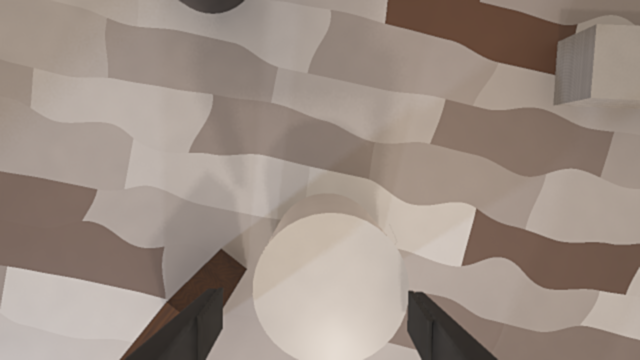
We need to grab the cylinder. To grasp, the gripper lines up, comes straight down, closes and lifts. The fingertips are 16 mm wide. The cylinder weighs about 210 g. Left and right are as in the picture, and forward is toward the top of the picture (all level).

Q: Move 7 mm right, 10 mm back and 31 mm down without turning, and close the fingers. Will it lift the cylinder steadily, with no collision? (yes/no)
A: yes

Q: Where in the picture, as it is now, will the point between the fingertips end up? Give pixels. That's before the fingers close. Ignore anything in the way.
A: (331, 304)

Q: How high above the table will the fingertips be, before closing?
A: 55 mm
